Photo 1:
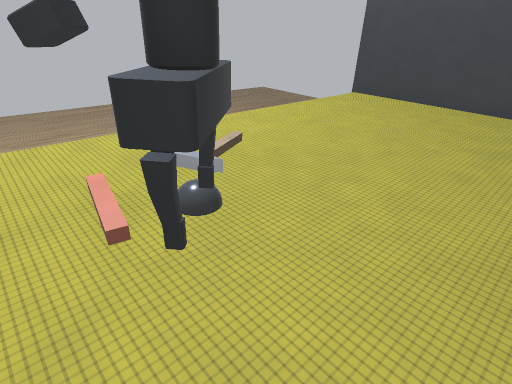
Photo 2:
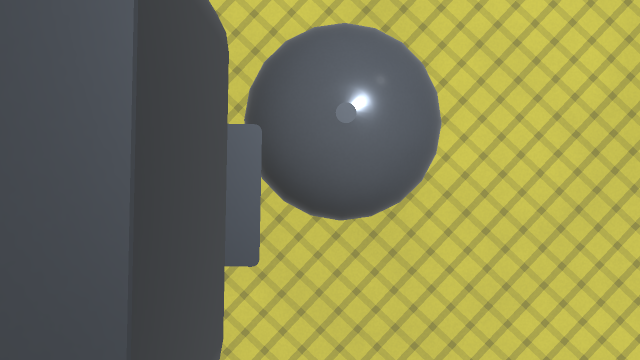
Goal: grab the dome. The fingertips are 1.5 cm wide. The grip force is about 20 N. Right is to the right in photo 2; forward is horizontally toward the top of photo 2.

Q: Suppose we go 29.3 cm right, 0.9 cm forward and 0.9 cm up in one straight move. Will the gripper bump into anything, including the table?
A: No.
